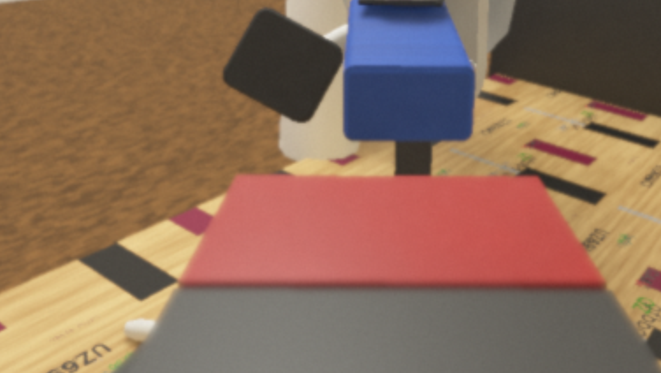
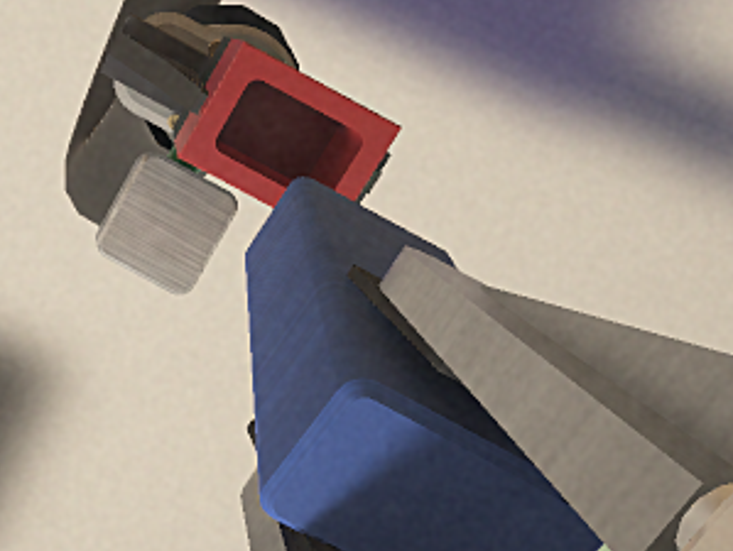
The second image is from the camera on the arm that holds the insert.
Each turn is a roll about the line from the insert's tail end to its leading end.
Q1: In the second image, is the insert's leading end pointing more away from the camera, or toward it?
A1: Away

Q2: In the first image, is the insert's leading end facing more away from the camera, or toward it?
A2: Toward
